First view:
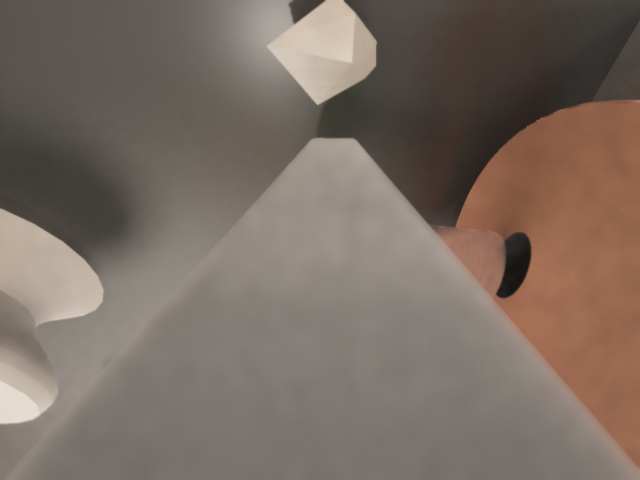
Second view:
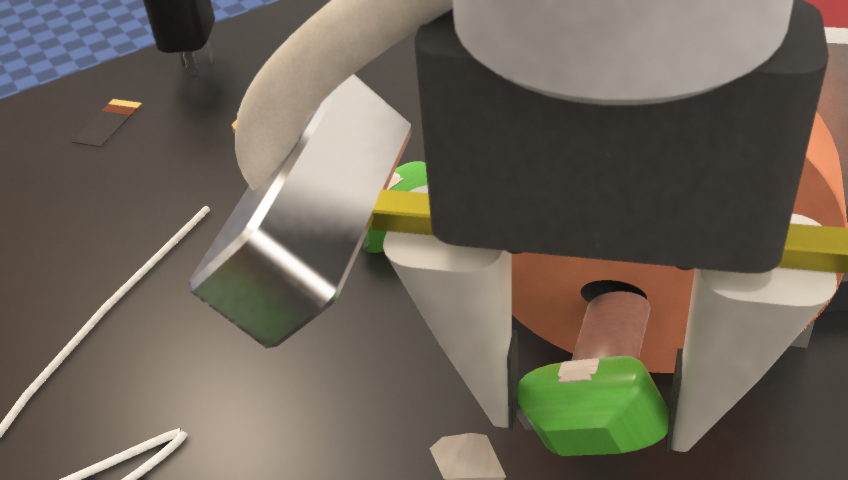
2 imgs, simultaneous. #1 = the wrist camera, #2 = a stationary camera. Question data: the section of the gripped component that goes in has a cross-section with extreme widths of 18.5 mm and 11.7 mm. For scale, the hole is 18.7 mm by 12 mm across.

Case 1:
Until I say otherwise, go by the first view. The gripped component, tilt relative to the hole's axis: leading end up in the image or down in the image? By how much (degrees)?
4° down

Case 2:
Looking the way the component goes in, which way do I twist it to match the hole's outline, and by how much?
Clockwise, 25°

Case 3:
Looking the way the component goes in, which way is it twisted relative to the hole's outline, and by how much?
Counterclockwise, 25°

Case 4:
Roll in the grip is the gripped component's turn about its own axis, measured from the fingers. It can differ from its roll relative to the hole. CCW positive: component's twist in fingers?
+25°

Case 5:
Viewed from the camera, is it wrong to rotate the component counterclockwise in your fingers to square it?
Yes

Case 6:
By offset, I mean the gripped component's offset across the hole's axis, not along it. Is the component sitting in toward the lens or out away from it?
out

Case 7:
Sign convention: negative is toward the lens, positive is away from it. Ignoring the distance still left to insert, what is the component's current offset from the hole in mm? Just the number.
1.4

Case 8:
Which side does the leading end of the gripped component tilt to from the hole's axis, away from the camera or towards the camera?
away

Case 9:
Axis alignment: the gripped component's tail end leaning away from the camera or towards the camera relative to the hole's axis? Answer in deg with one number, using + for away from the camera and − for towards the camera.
-3
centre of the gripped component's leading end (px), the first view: (488, 270)
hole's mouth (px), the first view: (509, 266)
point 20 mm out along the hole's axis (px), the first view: (421, 262)
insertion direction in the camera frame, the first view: [1.00, 0.04, -0.02]
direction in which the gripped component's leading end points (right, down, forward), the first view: [0.99, 0.11, 0.03]
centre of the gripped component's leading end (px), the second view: (618, 306)
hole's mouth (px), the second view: (613, 295)
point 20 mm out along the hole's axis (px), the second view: (606, 347)
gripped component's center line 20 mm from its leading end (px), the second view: (604, 359)
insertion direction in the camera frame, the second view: [0.24, -0.66, 0.71]
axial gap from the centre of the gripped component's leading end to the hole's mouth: 3.9 mm
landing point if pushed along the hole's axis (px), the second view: (620, 296)
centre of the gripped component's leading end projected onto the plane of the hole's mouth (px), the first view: (506, 271)

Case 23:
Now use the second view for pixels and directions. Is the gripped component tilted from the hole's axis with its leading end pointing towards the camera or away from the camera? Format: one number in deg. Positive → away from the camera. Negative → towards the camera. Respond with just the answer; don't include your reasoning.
-1
